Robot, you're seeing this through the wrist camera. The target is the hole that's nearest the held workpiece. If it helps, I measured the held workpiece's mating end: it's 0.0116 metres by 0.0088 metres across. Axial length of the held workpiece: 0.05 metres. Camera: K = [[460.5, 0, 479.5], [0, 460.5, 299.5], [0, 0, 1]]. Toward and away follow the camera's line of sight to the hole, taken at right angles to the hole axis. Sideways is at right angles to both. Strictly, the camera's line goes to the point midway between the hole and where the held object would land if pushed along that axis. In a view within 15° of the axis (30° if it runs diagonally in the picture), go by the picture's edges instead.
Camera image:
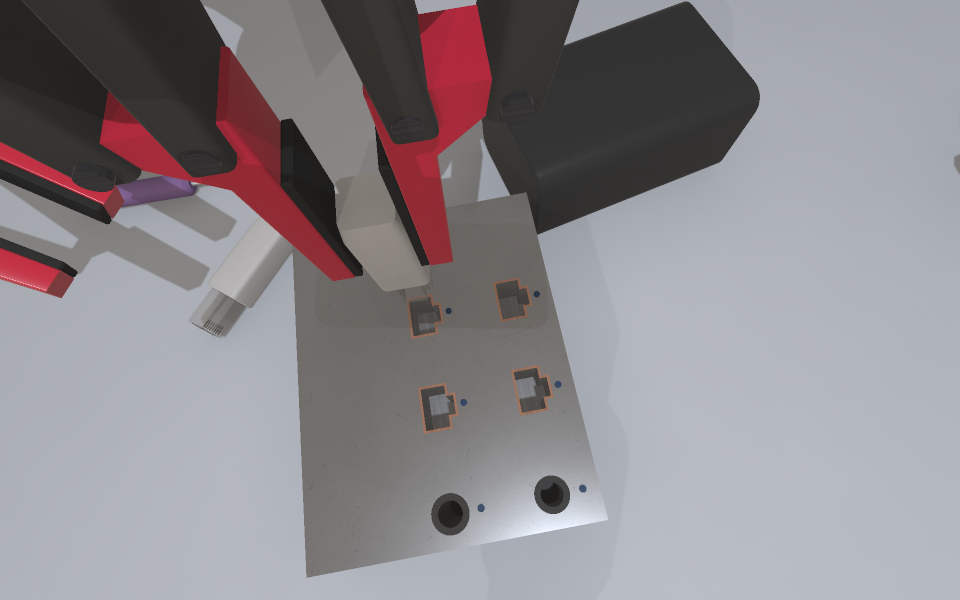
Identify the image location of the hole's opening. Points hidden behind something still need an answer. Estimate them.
(422, 316)

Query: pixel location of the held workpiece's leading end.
(415, 283)

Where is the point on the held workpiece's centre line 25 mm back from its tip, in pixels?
(395, 250)

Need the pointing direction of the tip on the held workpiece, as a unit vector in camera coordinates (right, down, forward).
[0.07, 0.31, 0.95]

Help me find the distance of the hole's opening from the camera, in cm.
14.7 cm

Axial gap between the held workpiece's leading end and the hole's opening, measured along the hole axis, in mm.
8 mm

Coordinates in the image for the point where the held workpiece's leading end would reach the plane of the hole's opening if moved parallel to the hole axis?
(419, 292)

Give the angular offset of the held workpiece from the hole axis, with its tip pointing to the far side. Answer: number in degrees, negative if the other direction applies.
1

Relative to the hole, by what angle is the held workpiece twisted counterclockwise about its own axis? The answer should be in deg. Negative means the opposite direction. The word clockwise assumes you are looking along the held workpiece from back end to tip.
-2

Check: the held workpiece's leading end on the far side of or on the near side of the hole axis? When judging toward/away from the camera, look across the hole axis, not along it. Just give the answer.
Far side

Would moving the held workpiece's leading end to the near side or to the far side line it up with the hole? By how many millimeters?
8 mm to the near side

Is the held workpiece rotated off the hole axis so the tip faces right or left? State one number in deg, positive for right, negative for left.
1
